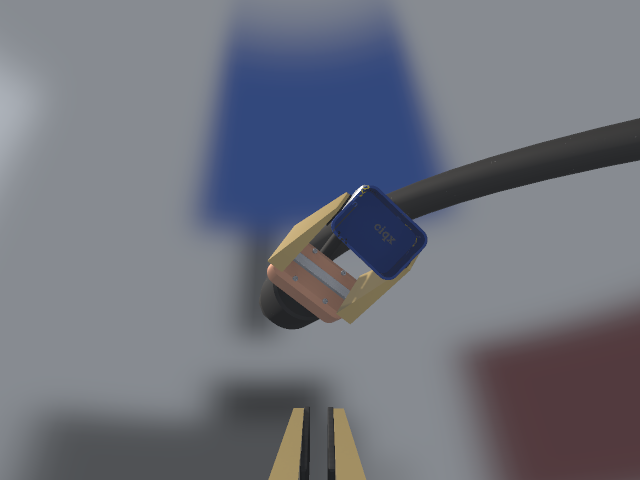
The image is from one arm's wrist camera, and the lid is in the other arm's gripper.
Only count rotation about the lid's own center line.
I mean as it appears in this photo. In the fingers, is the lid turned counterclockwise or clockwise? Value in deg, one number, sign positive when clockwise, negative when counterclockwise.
6
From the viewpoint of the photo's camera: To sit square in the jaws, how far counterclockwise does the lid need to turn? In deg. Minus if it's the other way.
6
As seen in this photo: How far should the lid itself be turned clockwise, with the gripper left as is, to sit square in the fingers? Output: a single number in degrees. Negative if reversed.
-6
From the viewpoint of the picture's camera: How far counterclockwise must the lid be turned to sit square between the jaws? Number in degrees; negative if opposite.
6
